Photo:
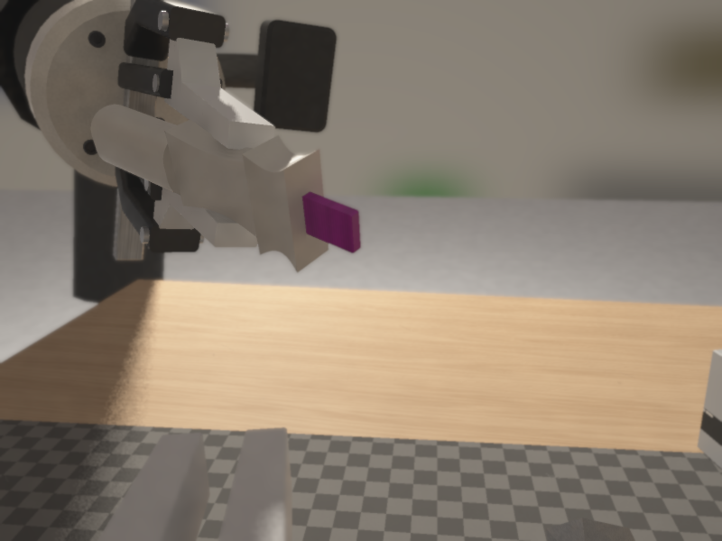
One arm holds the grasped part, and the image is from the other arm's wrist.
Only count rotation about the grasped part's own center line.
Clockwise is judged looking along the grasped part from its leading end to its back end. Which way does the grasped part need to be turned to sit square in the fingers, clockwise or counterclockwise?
Clockwise
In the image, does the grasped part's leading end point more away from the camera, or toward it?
Toward
